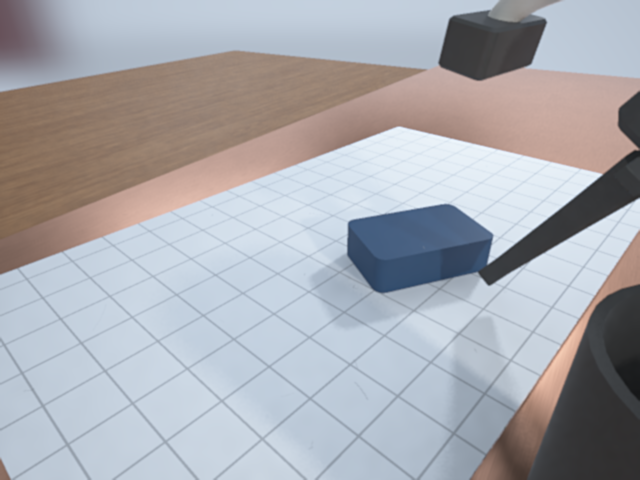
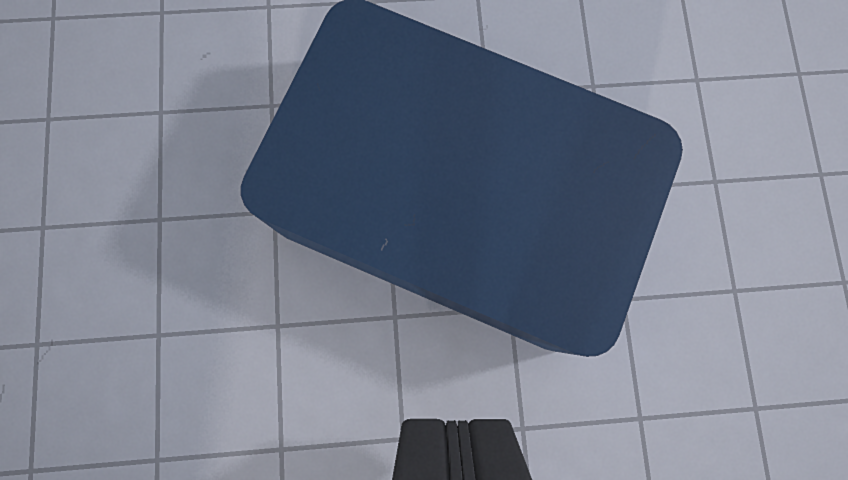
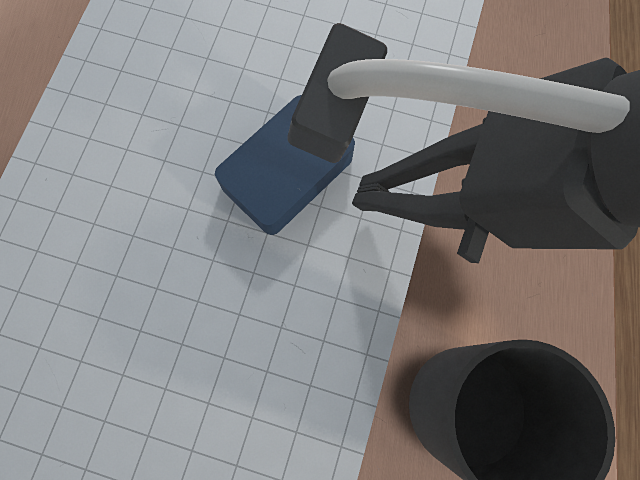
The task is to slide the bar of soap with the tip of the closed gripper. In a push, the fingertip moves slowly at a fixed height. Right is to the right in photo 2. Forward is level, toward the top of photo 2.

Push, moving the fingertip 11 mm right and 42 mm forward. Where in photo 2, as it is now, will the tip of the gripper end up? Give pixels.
[502, 247]

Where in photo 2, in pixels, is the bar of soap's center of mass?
[460, 183]

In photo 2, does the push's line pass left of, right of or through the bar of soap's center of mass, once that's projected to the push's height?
Right of it

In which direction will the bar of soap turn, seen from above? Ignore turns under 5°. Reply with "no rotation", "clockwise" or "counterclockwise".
counterclockwise
